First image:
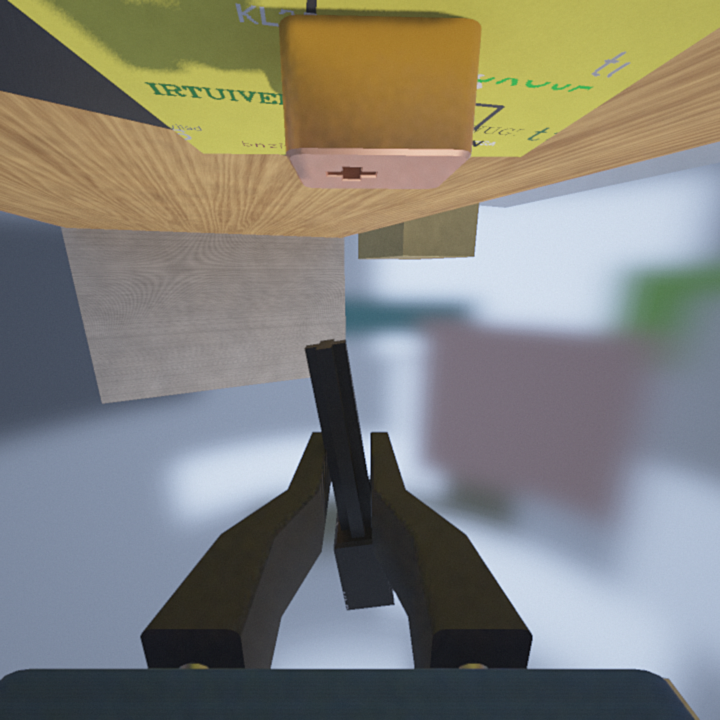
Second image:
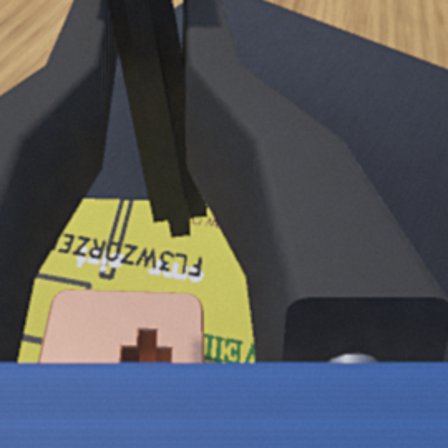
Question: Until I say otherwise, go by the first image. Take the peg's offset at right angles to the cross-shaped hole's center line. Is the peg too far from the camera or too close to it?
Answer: Too far from the camera, by 1.6 mm.

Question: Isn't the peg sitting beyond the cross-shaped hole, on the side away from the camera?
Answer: Yes

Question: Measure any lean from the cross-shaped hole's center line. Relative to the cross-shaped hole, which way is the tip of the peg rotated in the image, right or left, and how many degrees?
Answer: Left, 9 degrees

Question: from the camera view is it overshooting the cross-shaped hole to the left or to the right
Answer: to the left
